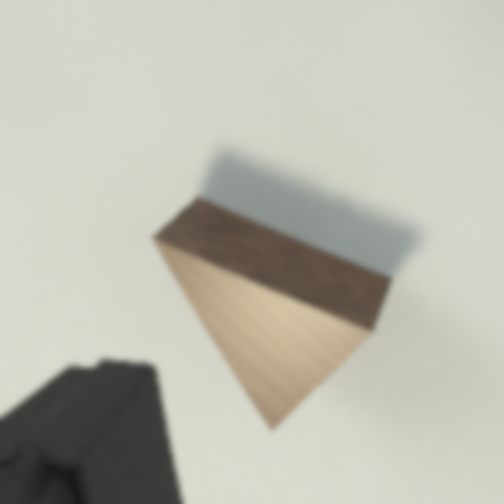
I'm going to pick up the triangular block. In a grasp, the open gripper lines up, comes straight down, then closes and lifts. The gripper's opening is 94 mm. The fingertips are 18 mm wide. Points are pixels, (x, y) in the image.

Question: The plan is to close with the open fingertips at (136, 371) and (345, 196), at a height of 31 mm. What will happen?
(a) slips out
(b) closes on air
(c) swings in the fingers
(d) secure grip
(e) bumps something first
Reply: d
